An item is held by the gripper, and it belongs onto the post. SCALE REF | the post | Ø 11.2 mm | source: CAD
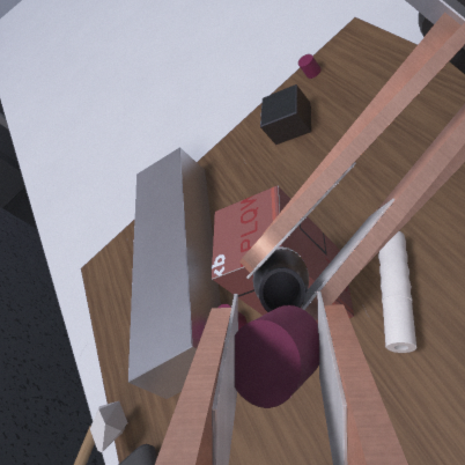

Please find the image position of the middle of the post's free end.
[282, 292]
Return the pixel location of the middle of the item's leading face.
[291, 342]
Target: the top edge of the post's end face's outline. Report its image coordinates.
[282, 267]
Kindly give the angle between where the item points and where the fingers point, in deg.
25 deg
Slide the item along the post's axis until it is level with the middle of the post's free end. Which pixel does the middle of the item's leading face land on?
[290, 339]
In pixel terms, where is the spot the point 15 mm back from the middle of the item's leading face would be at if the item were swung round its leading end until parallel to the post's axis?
[293, 360]
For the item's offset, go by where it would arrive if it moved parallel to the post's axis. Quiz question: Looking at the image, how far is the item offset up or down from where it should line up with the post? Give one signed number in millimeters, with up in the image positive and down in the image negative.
-10.1 mm
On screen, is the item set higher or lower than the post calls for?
lower
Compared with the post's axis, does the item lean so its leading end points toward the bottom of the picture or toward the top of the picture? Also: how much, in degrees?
Up, 1 deg
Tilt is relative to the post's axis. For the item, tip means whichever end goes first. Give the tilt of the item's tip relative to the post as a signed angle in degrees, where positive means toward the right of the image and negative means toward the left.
+21°
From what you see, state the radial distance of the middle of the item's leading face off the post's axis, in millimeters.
10.3 mm
